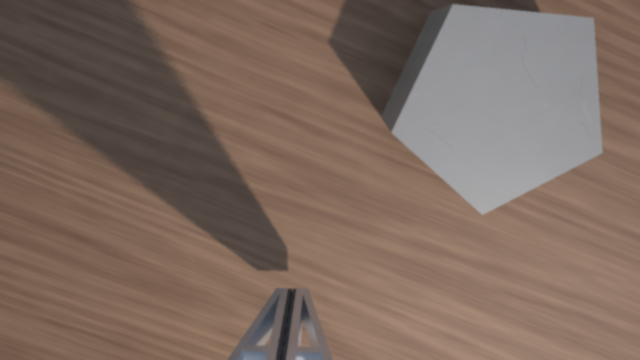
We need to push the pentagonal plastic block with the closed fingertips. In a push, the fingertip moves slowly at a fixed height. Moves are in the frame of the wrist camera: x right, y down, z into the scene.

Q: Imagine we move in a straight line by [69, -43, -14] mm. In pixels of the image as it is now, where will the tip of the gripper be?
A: [555, 147]

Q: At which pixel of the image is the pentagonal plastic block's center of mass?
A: [487, 102]

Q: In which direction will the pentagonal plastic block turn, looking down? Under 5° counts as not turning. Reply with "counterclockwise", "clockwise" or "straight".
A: counterclockwise
